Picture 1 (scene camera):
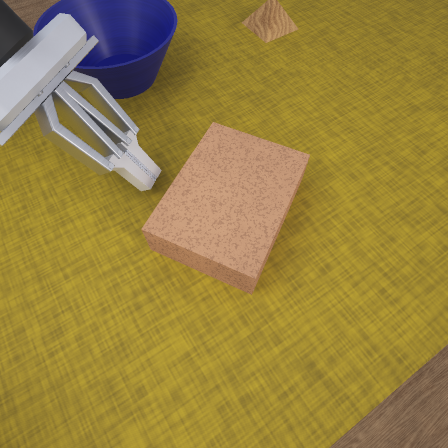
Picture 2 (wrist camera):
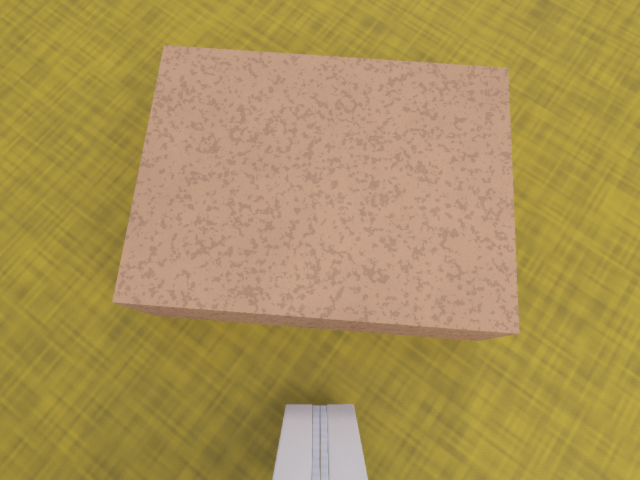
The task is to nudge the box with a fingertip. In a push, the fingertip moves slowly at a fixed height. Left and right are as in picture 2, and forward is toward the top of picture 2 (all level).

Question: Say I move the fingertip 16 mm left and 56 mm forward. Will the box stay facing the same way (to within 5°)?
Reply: No.

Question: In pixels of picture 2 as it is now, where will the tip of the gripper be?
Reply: [279, 267]

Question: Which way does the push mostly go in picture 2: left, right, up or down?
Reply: up

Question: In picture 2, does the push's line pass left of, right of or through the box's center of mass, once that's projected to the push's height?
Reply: Left of it
